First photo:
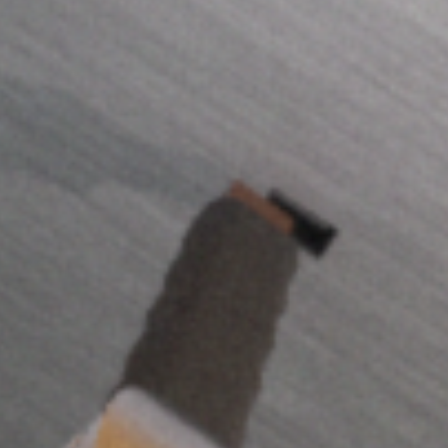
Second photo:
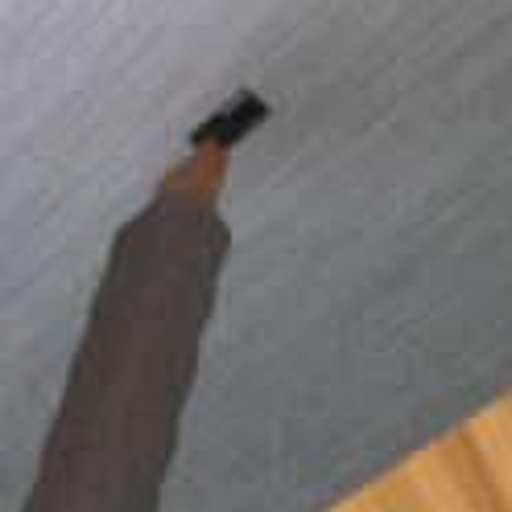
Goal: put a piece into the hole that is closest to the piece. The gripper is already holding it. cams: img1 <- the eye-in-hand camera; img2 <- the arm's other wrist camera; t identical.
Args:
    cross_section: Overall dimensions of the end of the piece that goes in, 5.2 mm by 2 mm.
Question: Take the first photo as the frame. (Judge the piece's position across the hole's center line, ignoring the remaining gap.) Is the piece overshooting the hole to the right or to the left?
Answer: left
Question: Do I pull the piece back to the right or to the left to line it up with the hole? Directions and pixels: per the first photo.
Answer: right
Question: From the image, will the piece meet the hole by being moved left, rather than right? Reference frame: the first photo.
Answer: No
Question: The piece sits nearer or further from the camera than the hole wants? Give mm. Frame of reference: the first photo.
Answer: Nearer, 0.7 mm.
